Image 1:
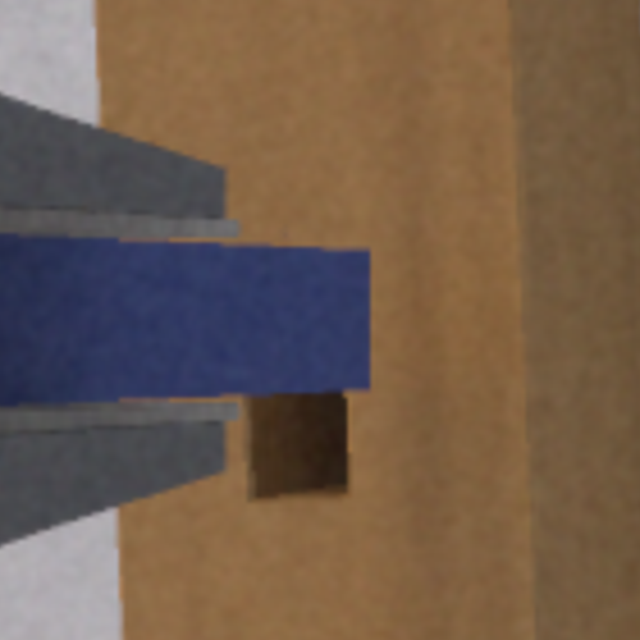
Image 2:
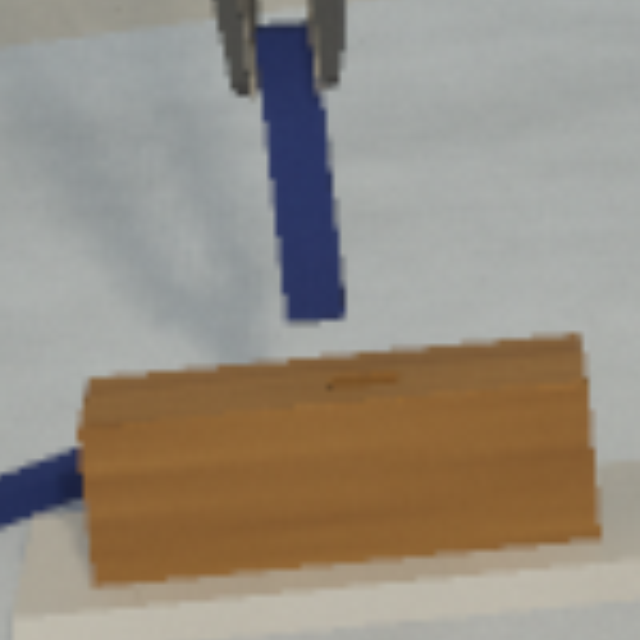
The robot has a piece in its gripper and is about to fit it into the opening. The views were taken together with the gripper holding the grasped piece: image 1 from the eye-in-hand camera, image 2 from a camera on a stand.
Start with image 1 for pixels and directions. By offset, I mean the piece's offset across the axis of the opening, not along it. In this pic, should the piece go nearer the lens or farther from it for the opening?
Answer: Farther
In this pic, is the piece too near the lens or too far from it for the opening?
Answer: Too near
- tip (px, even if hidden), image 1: [334, 320]
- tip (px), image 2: [316, 318]
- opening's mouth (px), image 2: [364, 379]
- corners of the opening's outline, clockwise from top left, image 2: [331, 376], [398, 370], [398, 382], [330, 388]
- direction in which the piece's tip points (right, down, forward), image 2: [0.08, 0.97, 0.23]
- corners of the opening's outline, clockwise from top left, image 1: [245, 345], [341, 341], [348, 494], [251, 498]
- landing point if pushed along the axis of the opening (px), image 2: [321, 372]
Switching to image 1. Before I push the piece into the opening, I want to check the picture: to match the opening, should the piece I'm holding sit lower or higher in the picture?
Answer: lower
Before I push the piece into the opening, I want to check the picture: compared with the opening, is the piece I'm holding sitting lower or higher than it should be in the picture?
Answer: higher
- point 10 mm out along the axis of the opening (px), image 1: [208, 428]
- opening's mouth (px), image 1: [296, 420]
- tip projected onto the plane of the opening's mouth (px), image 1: [389, 318]
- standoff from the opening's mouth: 6.7 mm
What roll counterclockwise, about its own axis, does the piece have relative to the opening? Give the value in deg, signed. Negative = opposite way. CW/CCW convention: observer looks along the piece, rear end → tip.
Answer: -2.1
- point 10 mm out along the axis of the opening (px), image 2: [357, 299]
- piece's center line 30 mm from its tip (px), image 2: [290, 76]
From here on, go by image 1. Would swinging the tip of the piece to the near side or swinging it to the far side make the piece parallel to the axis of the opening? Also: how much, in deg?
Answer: far side, 0.7 degrees
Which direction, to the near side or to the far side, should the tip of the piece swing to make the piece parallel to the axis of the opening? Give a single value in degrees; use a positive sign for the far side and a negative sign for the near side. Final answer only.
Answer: 0.7
